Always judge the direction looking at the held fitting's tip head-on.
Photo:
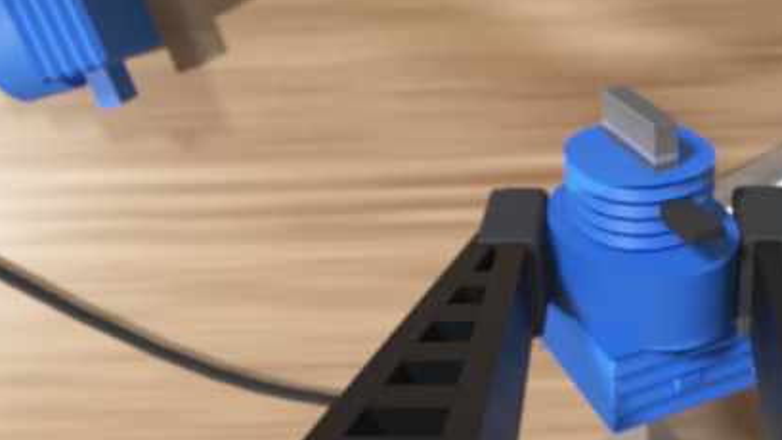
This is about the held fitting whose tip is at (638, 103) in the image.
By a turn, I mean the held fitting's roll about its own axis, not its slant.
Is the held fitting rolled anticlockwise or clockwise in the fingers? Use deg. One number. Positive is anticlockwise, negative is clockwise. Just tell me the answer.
28
